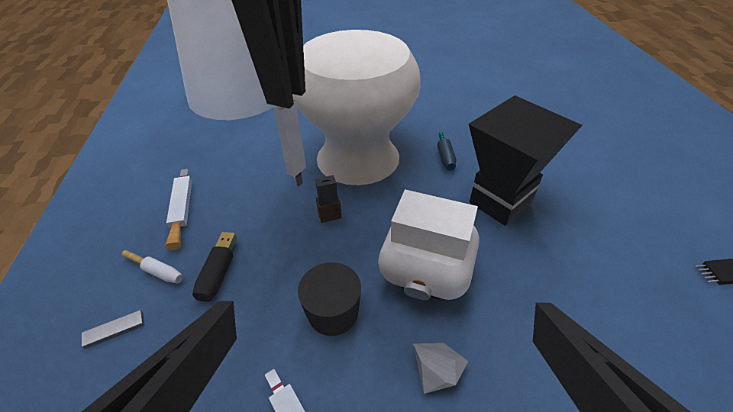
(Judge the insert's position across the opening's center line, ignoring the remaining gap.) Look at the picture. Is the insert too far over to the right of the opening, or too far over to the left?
left
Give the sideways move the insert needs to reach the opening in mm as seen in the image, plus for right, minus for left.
+15 mm
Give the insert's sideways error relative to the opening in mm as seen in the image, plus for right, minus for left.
-15 mm
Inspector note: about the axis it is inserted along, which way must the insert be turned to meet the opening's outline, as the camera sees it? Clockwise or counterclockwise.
clockwise
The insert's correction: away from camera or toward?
Away from the camera.
